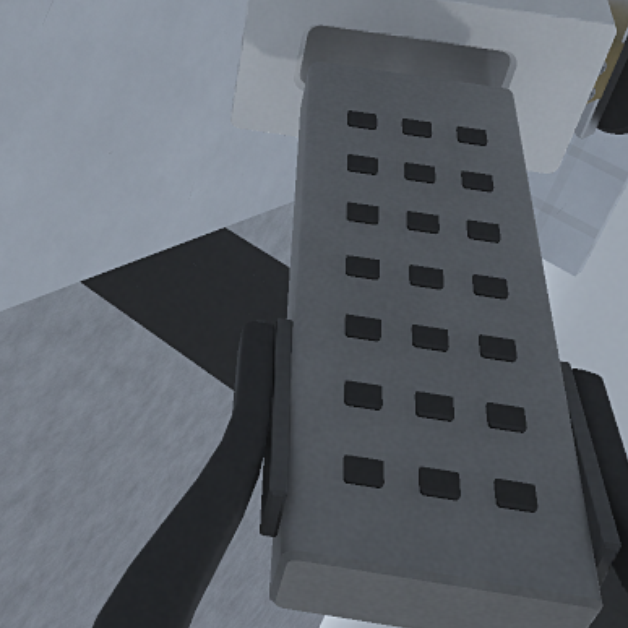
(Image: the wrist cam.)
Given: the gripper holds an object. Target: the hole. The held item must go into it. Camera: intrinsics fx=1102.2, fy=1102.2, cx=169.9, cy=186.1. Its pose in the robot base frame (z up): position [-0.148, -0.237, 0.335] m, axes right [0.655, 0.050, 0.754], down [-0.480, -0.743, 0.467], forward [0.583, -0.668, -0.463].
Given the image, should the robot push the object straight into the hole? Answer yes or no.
Yes. It's lined up and straight, so push it straight in.
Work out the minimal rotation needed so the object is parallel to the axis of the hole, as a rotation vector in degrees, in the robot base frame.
[0, 0, 0]
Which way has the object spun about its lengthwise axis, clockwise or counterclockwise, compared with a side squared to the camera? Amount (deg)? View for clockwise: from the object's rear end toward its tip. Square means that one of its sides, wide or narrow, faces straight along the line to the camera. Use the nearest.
clockwise, 15.2°
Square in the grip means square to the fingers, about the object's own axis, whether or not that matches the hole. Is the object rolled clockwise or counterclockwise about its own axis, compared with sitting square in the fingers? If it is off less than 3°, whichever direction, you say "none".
none
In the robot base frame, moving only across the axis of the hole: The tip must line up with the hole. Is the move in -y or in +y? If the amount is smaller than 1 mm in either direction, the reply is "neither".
neither
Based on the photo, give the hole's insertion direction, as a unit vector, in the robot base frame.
[0.83, 0.00, -0.56]
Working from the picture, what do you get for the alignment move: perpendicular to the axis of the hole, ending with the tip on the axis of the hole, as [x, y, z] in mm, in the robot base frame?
[0.0, 0.0, 0.0]
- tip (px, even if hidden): (404,100)
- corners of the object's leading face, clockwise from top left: (314,61), (510,90), (492,138), (303,110)
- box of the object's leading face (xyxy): [303, 61, 510, 138]
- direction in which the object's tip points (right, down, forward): [0.13, -0.66, 0.74]
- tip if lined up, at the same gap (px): (404,100)
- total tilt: 0.0°
